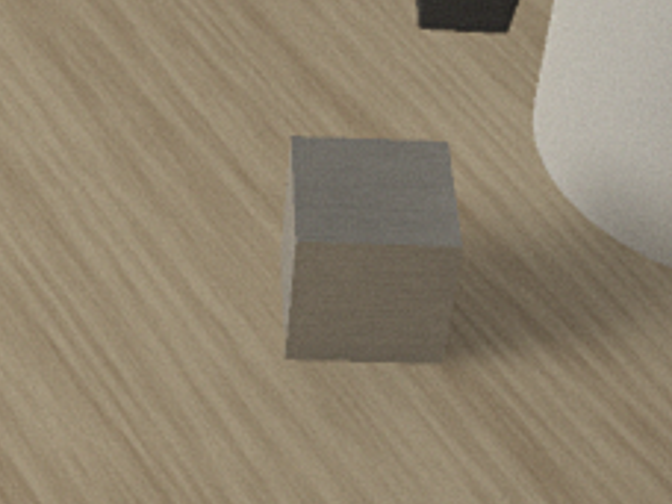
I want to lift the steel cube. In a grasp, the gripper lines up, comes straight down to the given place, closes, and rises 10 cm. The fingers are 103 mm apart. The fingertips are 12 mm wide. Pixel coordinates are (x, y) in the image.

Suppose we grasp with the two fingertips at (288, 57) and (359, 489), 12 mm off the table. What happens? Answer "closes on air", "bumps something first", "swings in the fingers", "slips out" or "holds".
holds
